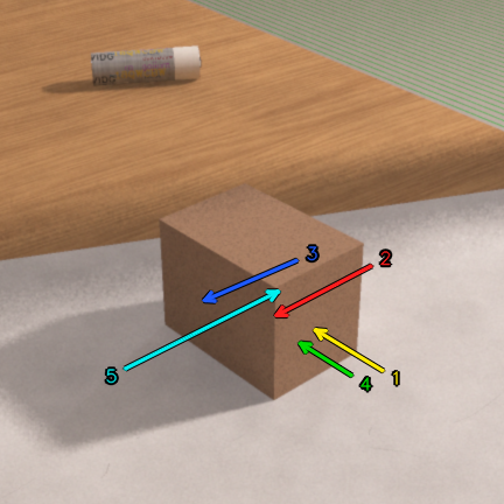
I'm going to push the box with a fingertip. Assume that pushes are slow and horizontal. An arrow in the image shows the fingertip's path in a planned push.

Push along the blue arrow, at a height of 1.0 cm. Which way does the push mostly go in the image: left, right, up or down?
left

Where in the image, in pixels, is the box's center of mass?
(258, 286)

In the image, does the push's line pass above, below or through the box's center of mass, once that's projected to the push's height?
Above it

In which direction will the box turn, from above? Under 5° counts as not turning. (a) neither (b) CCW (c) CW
b
